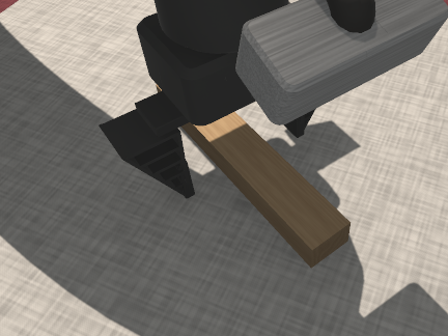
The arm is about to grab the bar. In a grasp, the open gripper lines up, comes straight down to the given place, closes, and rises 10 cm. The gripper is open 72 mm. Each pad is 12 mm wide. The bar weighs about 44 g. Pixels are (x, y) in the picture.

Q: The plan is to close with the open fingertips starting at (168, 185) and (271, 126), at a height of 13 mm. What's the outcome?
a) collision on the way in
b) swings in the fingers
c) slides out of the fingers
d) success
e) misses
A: d
